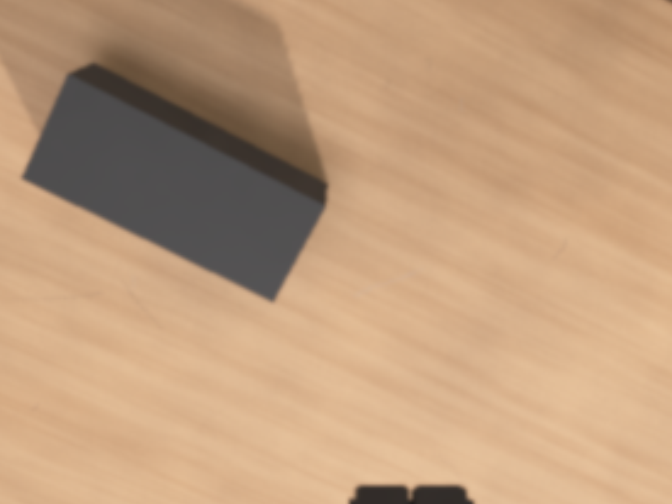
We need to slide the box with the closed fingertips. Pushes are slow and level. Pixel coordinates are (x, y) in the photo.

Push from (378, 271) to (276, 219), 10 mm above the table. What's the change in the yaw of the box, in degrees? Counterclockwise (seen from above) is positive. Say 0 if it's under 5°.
0
